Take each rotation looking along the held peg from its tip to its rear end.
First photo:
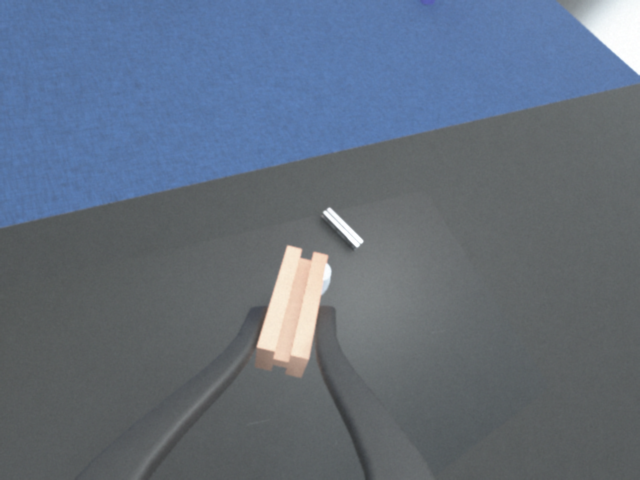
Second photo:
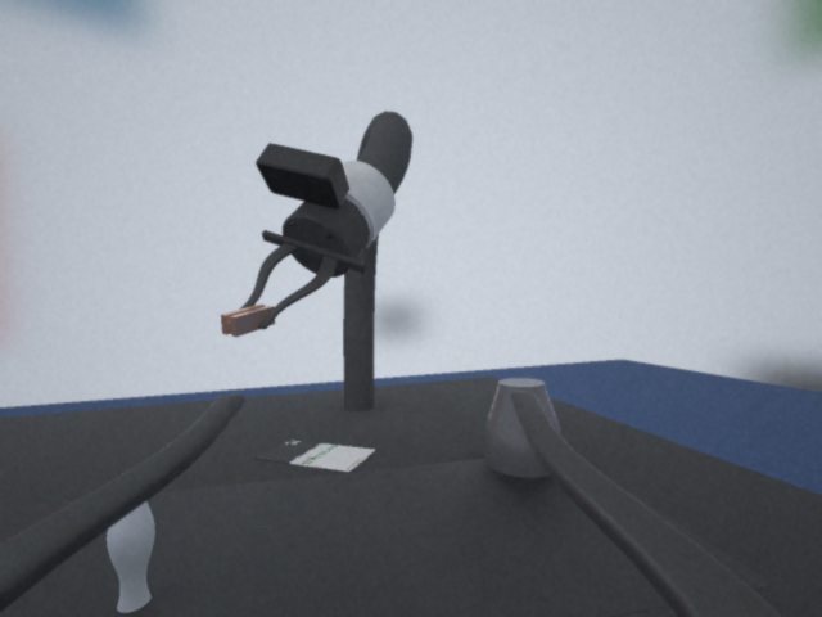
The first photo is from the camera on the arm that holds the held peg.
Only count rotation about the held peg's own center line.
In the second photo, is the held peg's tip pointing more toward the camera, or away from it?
toward
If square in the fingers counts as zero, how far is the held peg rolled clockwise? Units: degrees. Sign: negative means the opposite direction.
-13
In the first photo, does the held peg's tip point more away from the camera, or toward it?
away
